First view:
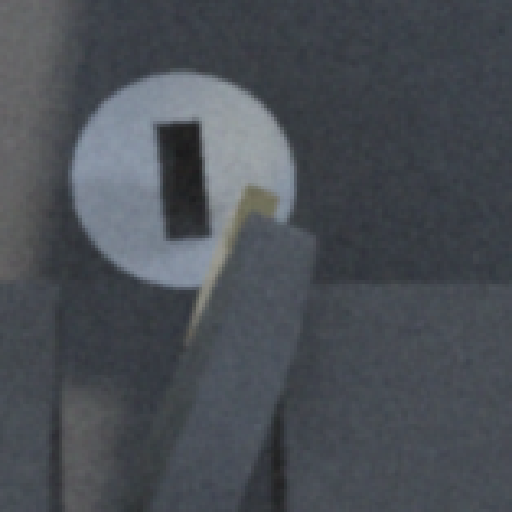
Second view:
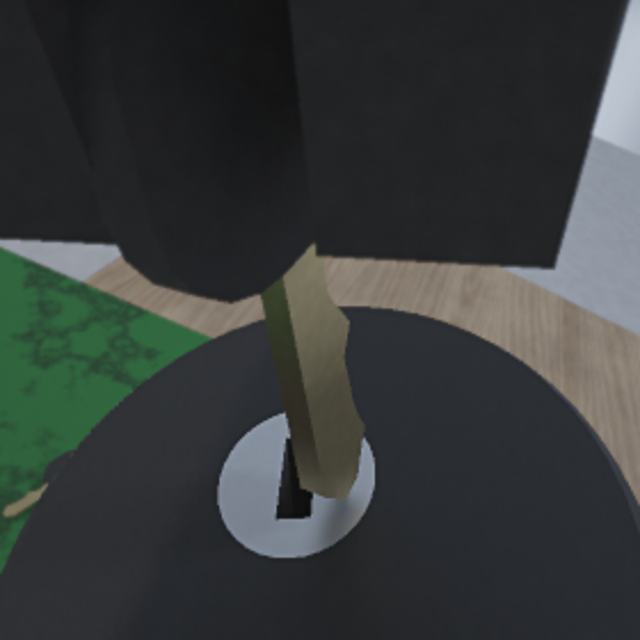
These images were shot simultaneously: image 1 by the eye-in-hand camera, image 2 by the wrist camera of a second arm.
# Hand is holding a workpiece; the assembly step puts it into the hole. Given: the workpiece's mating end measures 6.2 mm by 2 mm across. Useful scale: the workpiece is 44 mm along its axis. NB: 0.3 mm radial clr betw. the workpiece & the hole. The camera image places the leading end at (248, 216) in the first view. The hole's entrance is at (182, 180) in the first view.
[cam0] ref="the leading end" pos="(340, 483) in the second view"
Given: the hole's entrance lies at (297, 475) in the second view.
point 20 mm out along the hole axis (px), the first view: (165, 317)
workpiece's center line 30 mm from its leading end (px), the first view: (186, 459)
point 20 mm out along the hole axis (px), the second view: (275, 260)
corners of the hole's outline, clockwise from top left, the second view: (285, 437), (317, 436), (311, 518), (275, 520)
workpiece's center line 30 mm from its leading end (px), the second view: (274, 116)
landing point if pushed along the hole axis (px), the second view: (341, 496)
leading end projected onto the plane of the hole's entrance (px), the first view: (248, 208)
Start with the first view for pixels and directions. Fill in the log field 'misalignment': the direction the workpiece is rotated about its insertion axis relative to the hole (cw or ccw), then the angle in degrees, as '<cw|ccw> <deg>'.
cw 27
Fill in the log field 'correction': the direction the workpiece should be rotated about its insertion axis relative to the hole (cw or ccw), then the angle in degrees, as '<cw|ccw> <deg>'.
ccw 27
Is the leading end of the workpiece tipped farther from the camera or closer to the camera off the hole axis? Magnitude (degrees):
closer, 1 degree
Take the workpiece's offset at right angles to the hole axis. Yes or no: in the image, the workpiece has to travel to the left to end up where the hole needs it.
Yes
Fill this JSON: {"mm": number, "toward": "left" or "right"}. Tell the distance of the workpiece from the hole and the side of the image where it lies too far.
{"mm": 3.7, "toward": "right"}
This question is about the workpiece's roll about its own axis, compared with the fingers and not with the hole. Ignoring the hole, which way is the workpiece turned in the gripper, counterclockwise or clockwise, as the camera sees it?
It's turned clockwise in the gripper.
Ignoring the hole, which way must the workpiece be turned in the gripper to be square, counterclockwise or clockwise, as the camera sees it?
It must be turned counterclockwise in the gripper.
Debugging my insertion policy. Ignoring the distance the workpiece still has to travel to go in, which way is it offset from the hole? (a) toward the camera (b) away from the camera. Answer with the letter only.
b
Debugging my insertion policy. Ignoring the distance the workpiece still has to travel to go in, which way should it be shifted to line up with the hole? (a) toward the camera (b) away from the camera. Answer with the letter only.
a
